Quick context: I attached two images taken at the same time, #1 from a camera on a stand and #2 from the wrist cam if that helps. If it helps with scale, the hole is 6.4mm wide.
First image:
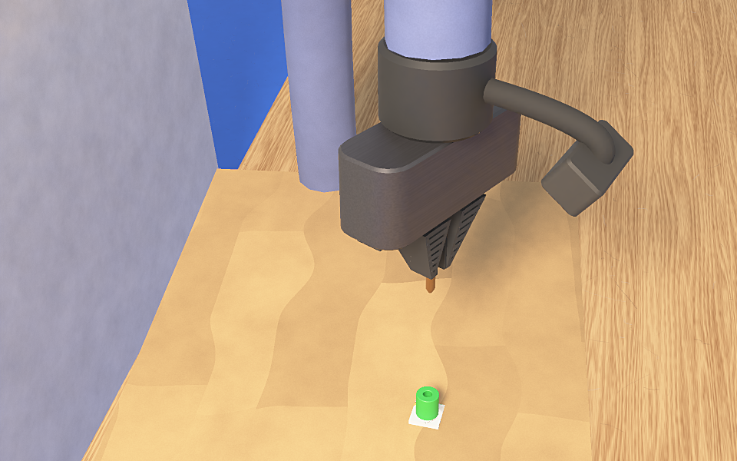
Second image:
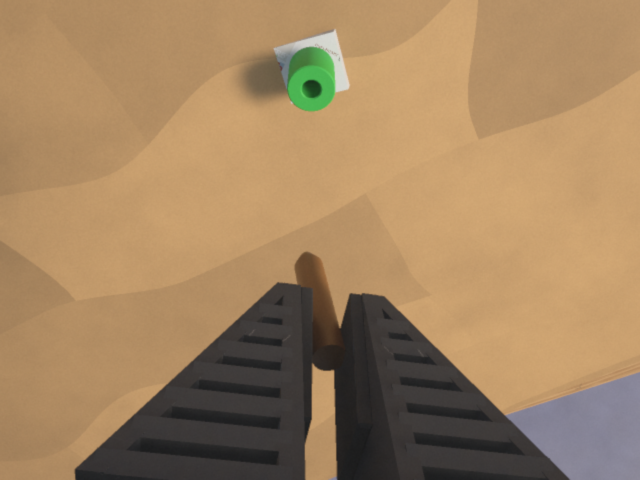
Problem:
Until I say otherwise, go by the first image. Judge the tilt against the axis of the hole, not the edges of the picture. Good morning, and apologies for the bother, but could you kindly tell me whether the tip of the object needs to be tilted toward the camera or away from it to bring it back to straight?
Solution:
Toward

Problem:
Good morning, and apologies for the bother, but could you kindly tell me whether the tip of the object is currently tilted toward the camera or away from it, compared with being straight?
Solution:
Away

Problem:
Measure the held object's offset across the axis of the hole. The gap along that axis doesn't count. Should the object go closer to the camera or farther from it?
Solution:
Closer
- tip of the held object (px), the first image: (430, 291)
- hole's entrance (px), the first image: (427, 393)
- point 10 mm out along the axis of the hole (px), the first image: (428, 382)
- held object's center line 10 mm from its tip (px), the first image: (430, 280)
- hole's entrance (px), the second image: (311, 89)
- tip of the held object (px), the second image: (306, 257)
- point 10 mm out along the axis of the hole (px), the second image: (311, 102)
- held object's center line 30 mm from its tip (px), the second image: (328, 351)
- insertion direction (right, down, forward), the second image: [0.00, -0.60, 0.80]
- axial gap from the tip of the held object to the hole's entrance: 87.3 mm
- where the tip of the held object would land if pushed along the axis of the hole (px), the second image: (310, 91)
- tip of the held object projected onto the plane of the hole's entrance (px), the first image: (427, 393)
